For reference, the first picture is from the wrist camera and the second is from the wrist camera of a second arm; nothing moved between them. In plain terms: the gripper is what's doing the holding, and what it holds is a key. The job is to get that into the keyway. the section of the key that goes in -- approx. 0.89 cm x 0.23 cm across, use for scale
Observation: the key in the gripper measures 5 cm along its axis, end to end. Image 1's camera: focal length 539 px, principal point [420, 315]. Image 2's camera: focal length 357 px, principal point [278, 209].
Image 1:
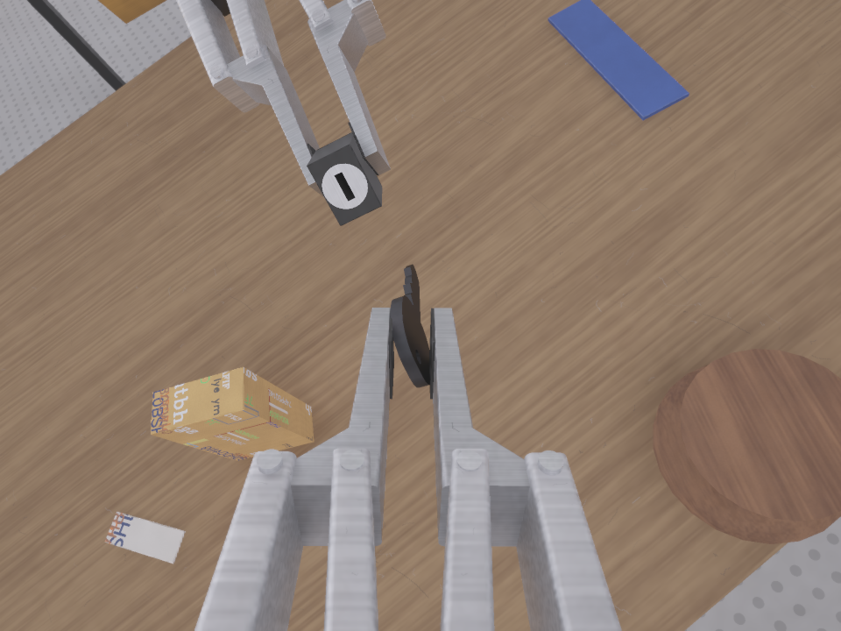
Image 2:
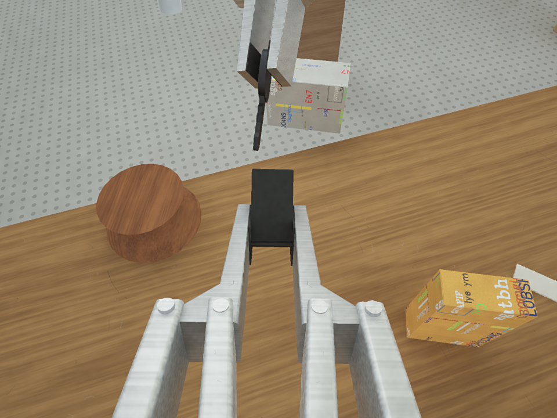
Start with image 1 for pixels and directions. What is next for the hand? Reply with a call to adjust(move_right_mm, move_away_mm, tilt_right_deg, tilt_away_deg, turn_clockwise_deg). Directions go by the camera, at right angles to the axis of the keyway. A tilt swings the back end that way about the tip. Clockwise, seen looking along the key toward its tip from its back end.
adjust(-22.5, -23.2, 2, -10, -4)
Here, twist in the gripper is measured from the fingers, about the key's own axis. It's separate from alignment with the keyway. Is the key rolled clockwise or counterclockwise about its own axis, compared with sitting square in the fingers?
Counterclockwise
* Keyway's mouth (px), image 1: [344, 186]
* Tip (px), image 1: [411, 268]
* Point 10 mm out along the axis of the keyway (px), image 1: [342, 194]
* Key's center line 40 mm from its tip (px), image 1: [412, 345]
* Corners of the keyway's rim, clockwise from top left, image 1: [334, 175], [341, 171], [355, 197], [348, 201]
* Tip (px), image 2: [255, 150]
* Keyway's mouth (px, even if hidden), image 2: [272, 170]
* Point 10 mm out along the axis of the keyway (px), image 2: [273, 146]
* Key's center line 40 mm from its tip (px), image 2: [265, 73]
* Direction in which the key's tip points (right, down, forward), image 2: [-0.12, 0.99, -0.10]
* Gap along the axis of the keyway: 12 mm
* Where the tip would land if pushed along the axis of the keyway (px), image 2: [255, 174]
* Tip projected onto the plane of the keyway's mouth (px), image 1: [409, 255]
